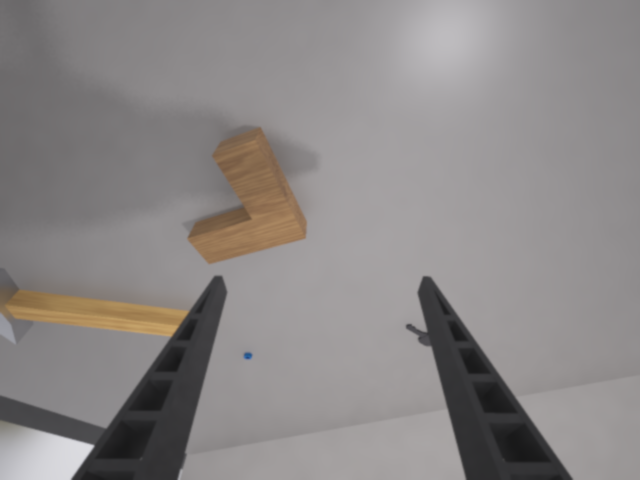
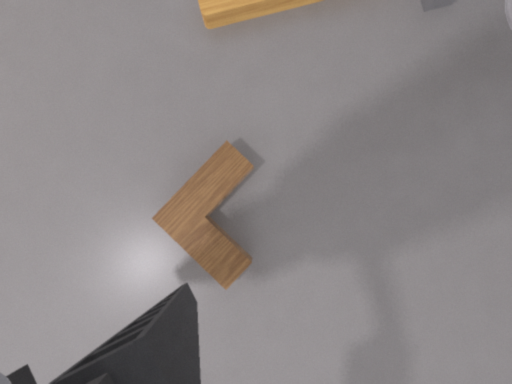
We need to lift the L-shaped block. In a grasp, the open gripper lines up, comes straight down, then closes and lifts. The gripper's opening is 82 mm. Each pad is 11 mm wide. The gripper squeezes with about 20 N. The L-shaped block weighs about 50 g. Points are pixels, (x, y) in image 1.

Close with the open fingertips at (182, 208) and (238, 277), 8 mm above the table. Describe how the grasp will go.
It's held firmly, and lifts cleanly.
